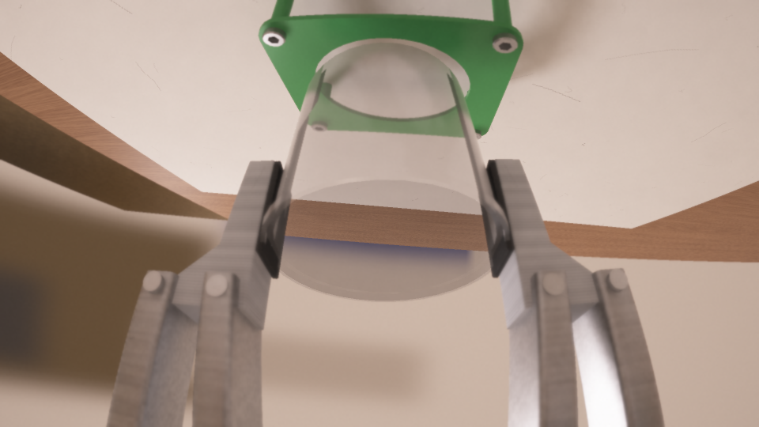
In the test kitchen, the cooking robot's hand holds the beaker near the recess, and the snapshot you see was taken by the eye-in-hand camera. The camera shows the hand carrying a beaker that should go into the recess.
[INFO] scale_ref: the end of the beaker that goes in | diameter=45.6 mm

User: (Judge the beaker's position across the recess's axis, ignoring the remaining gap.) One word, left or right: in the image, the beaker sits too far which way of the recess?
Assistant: left
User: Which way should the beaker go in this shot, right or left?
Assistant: It should go right.
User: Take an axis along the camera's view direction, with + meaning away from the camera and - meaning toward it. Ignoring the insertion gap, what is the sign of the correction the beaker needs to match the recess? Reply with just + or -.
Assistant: +
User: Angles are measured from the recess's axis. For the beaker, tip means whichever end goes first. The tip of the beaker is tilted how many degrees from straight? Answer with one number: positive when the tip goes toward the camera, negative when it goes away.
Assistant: -22.2°
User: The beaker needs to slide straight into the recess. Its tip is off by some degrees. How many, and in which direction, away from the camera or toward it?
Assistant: 22.2 degrees, away from the camera.
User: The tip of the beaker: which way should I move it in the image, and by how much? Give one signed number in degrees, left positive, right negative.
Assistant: -3.9°
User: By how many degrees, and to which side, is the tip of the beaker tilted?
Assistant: 3.9° to the left
